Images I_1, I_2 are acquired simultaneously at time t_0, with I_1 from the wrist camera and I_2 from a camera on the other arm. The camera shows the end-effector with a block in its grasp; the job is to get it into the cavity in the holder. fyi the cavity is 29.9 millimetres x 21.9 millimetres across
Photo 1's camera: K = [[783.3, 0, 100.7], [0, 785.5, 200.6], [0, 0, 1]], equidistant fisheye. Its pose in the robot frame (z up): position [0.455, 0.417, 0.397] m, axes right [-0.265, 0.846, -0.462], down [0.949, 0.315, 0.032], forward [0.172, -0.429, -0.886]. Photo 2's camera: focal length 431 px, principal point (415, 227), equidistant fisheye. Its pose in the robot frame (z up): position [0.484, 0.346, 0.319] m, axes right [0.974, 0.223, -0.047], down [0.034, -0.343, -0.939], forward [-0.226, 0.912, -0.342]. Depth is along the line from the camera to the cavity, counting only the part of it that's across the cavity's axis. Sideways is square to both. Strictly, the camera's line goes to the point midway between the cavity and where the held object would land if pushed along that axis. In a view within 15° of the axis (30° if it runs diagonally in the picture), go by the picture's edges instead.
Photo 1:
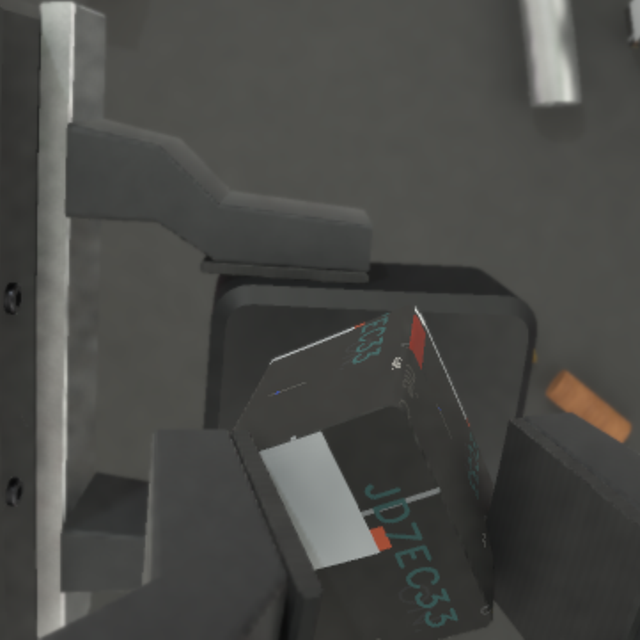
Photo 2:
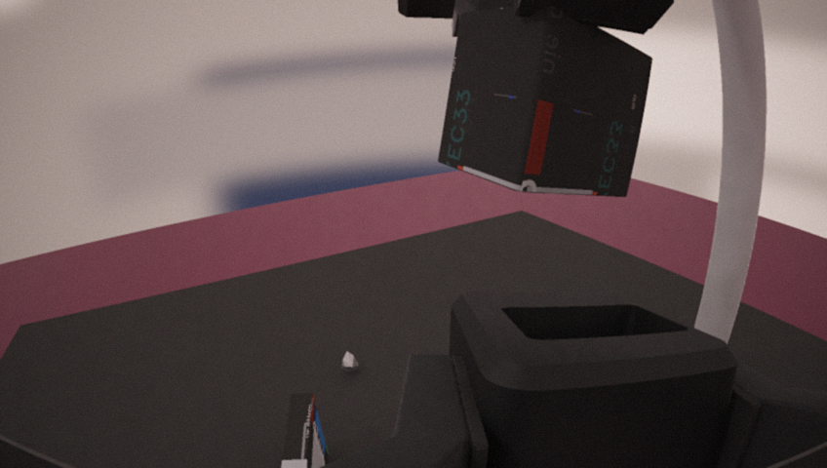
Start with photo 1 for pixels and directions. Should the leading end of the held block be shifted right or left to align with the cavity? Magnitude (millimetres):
left, 4.7 mm
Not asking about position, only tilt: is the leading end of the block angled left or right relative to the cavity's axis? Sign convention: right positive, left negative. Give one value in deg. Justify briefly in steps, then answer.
Leading end at (384, 429)
20 mm back along its center line: (363, 523)
If it were straight, that would be at (415, 507)
The difference has a component of 53.9 px left
At about 9.83 px/mm, that's 53.9 / 9.83 = 5.5 mm
Its back end leans asin(5.5 / 20) = 16° that way, so its leading end points right
Final answer: +16
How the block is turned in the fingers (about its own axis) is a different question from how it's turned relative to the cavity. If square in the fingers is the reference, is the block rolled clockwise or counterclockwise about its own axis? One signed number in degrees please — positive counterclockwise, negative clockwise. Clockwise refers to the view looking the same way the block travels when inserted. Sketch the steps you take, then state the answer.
Across its leading end, its midline runs from (312, 453) to (459, 401)
Square in the fingers, that would run from (306, 413) to (462, 443)
So it's rolled about 34° counterclockwise
Final answer: +34
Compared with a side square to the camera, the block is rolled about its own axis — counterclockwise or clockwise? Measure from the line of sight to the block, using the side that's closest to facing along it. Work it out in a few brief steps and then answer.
Across its leading end, its midline runs from (312, 453) to (459, 401)
Square to the camera, that would run from (306, 414) to (462, 442)
So it's rolled about 33° counterclockwise
Final answer: counterclockwise
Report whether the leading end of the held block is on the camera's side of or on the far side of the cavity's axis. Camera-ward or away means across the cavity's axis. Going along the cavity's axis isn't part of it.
camera's side
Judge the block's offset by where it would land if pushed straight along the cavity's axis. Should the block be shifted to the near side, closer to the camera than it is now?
No
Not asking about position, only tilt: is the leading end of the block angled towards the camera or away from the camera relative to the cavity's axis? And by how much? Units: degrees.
0°
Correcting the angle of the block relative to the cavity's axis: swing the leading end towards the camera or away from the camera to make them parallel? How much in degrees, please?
0°
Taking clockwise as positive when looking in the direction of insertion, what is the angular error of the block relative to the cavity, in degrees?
-31°
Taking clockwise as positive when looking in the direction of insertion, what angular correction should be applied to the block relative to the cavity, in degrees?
31°
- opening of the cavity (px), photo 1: (351, 435)
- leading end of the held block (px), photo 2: (536, 179)
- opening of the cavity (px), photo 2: (592, 319)
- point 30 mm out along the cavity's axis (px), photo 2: (599, 149)
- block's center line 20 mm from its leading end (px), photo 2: (557, 61)
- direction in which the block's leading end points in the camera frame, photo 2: [-0.15, 0.95, 0.29]
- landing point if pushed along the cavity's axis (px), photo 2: (530, 321)
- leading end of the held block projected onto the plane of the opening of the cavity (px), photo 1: (358, 365)
